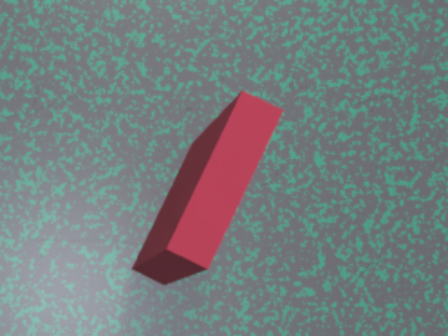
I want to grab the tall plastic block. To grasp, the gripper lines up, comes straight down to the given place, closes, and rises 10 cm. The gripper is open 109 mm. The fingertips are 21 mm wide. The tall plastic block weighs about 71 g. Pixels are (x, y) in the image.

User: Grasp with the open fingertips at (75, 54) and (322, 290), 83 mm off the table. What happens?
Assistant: It's held firmly, and lifts cleanly.
